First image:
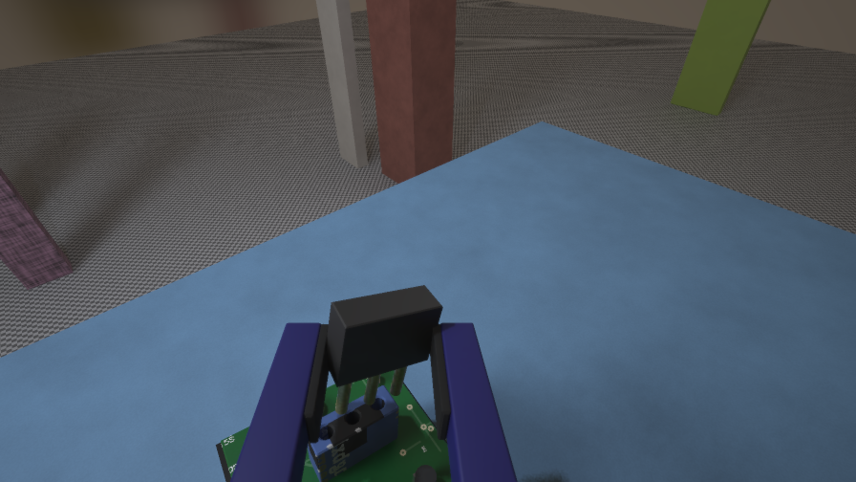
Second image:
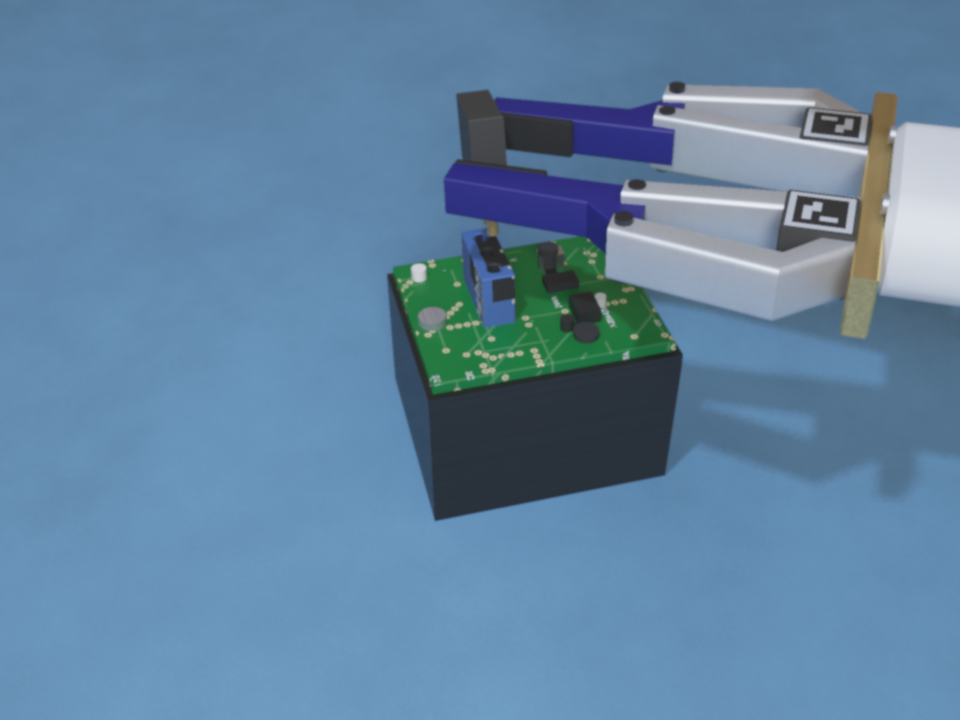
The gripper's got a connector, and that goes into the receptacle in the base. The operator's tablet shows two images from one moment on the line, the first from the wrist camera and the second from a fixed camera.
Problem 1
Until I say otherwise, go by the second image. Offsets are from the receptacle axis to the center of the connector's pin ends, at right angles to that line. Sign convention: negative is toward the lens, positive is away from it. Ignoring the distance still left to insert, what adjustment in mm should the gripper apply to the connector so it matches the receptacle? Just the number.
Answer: -4.6

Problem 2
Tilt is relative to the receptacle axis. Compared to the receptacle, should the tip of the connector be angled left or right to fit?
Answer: Left.

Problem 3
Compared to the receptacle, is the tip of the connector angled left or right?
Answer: Right.

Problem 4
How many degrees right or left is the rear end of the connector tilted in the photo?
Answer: 3° left.

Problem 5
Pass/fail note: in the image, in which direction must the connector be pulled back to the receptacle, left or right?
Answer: Left

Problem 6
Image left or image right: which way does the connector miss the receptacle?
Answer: Image right

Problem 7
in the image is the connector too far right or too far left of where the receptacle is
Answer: too far right

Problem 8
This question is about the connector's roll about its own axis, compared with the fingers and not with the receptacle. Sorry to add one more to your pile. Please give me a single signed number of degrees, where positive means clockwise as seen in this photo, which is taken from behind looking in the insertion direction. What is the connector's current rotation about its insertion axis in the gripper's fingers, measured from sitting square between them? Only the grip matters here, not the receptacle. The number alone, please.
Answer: -27

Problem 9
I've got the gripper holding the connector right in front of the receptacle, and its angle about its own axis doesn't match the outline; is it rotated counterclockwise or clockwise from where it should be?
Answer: It's rotated 5° clockwise from where it should be.

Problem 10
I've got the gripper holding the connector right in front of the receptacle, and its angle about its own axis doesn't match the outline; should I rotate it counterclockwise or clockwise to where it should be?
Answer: Rotate it 5° counterclockwise.

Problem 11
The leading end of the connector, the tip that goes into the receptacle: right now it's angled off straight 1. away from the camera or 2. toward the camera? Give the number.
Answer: 2

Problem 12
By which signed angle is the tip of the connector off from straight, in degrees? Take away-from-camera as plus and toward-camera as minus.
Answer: -10°
